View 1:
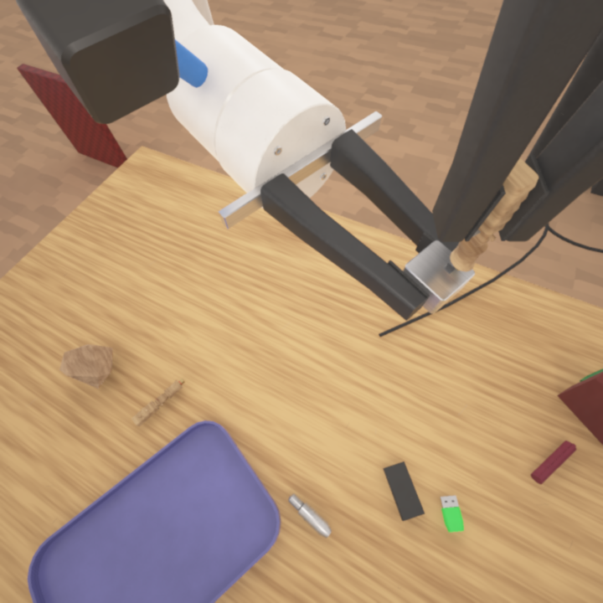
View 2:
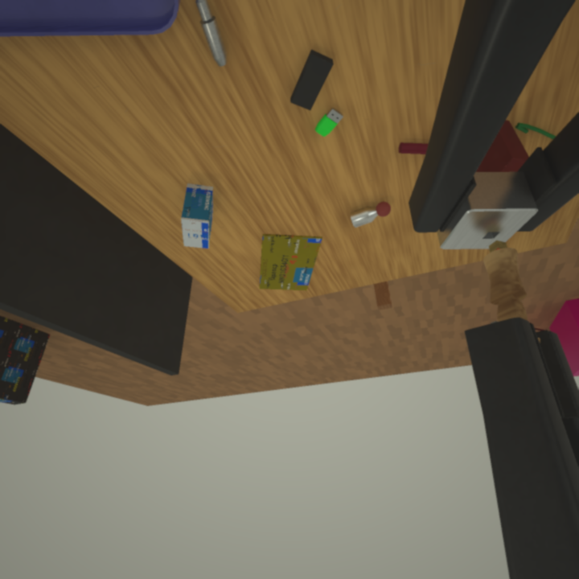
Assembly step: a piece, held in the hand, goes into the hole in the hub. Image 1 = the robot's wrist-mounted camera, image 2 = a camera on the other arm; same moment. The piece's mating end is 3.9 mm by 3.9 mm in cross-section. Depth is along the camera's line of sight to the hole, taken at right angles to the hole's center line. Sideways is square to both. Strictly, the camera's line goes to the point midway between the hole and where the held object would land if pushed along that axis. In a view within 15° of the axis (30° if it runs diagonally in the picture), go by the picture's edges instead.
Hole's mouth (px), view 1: [449, 268]
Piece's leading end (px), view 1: [458, 265]
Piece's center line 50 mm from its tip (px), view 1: [501, 198]
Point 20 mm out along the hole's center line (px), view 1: [466, 245]
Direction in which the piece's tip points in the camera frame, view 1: [0.12, 0.36, 0.93]
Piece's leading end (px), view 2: [497, 243]
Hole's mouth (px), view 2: [491, 235]
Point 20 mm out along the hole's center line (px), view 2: [505, 285]
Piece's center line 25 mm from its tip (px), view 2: [509, 306]
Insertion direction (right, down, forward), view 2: [-0.01, -0.91, 0.41]
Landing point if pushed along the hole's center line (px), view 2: [495, 238]
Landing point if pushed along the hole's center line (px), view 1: [456, 268]

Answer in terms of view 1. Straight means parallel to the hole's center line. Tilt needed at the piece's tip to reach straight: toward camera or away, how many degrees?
Toward, 6°

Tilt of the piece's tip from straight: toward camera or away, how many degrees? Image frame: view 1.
Away, 6°

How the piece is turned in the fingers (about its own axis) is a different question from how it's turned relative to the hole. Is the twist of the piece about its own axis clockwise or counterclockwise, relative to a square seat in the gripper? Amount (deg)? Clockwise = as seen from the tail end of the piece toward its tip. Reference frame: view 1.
Counterclockwise, 26°

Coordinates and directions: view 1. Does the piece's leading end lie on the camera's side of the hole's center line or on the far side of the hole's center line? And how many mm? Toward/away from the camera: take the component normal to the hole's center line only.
Far side, 2.5 mm

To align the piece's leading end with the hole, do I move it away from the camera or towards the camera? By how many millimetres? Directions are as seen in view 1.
Towards, 2.5 mm

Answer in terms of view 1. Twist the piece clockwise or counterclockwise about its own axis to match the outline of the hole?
Counterclockwise

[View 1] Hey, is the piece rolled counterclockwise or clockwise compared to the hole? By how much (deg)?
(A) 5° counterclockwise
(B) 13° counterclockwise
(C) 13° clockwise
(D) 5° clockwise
C

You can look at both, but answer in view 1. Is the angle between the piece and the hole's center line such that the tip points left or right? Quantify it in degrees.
Right, 3°

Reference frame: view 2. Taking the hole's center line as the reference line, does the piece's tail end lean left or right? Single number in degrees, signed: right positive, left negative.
-4

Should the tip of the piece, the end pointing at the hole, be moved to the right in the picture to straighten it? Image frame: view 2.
No
